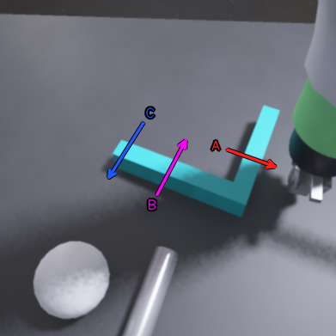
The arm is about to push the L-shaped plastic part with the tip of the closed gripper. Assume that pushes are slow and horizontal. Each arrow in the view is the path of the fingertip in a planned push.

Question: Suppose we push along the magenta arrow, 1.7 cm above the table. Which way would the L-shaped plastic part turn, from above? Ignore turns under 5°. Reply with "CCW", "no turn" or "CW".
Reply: CW
